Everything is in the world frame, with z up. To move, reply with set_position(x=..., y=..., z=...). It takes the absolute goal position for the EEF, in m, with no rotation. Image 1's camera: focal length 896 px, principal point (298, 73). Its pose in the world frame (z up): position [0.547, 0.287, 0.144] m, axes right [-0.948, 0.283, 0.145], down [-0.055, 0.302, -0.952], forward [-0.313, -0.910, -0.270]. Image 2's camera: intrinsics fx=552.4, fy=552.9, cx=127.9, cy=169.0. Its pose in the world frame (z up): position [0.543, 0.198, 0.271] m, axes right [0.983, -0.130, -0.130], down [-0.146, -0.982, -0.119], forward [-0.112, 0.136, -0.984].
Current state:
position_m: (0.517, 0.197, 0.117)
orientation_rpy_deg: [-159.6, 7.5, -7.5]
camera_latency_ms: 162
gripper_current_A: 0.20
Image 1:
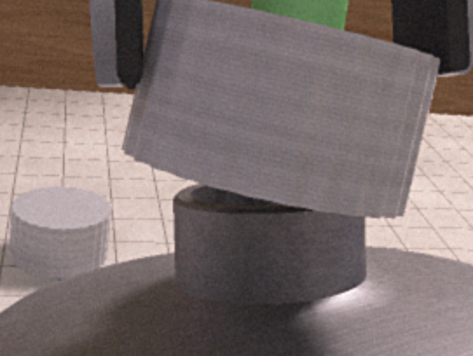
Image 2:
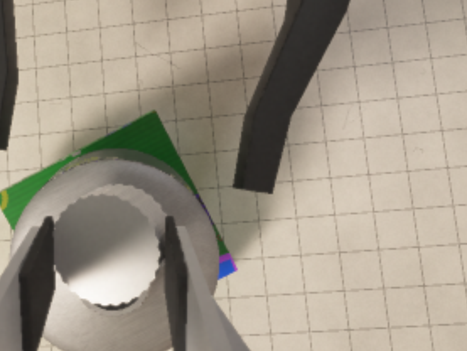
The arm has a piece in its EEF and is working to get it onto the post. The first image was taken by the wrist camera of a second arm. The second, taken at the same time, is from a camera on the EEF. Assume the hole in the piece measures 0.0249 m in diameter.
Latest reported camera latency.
162 ms

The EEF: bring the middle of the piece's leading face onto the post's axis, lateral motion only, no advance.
set_position(x=0.512, y=0.183, z=0.114)
